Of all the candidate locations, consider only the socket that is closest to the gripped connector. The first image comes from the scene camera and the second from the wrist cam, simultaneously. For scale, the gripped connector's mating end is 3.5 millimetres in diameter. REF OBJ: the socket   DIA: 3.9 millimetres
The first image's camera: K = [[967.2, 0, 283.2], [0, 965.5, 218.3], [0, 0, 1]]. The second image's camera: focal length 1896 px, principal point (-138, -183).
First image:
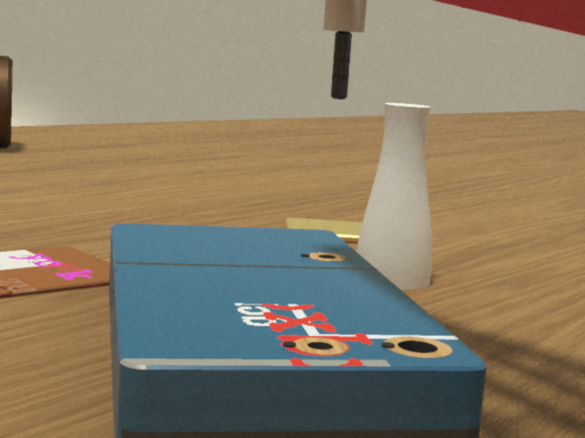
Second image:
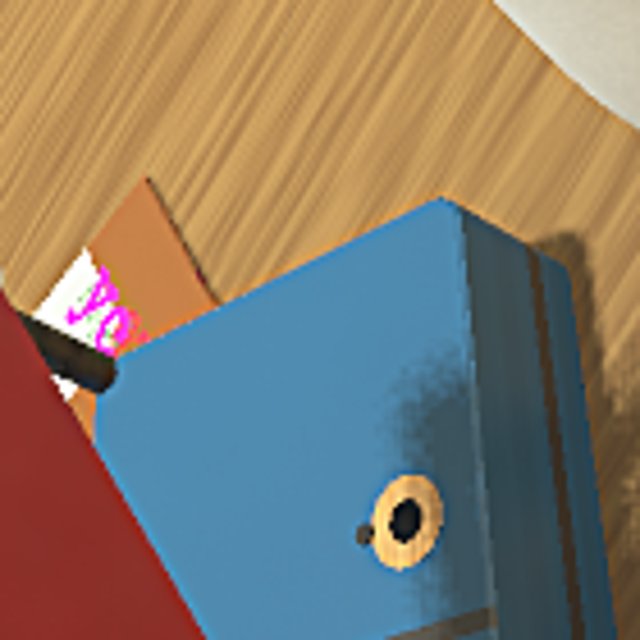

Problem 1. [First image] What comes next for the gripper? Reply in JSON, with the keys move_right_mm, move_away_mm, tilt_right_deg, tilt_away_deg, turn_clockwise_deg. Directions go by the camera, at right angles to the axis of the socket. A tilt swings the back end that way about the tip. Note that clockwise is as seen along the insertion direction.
{"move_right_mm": 0.1, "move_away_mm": 0.1, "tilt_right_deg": 0, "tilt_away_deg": 0, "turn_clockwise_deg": 0}
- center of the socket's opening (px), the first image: (326, 256)
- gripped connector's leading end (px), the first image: (338, 98)
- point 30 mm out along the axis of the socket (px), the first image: (337, 118)
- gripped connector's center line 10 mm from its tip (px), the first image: (342, 50)
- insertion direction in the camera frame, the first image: [-0.07, 0.98, 0.18]
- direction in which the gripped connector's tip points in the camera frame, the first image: [-0.06, 0.98, 0.18]
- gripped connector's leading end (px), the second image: (108, 377)
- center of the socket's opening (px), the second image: (406, 521)
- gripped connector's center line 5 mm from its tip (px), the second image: (60, 354)
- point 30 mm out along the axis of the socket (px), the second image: (147, 394)
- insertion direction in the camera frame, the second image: [0.81, 0.48, 0.33]
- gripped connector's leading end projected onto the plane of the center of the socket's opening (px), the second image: (405, 522)
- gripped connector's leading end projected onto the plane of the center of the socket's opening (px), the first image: (326, 257)
